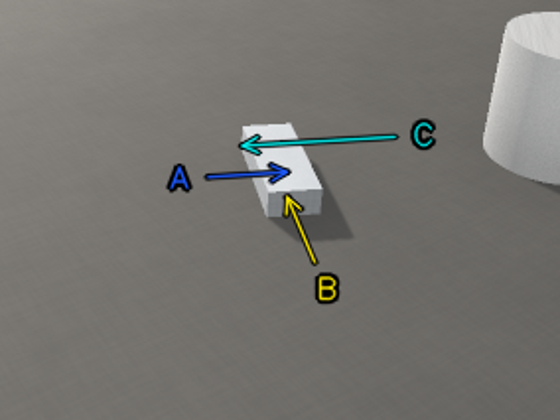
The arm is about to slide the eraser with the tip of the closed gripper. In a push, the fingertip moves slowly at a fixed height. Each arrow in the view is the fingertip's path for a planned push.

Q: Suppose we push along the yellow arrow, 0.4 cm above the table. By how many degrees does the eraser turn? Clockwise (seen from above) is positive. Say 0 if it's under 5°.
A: 0
